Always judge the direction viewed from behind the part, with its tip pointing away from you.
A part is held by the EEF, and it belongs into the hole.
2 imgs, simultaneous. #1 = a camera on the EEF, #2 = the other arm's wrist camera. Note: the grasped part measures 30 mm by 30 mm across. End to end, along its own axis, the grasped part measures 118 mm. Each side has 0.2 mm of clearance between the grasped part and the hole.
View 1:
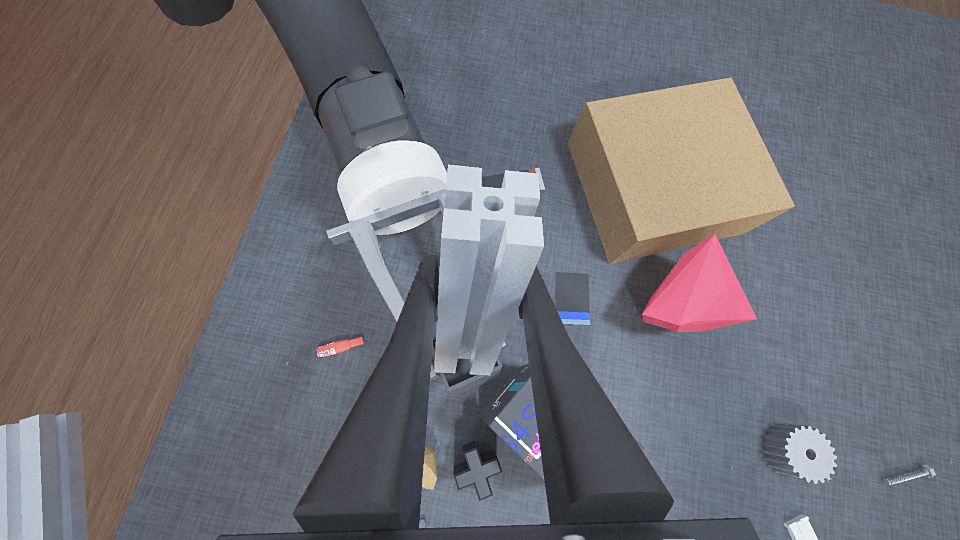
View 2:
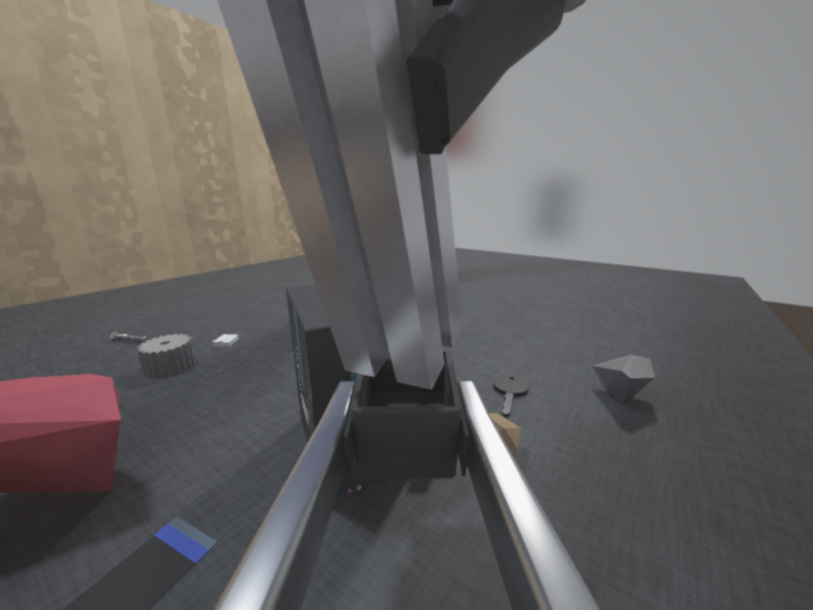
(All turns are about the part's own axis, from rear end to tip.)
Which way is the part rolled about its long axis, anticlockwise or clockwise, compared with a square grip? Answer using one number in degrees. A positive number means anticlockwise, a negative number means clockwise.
-2.9
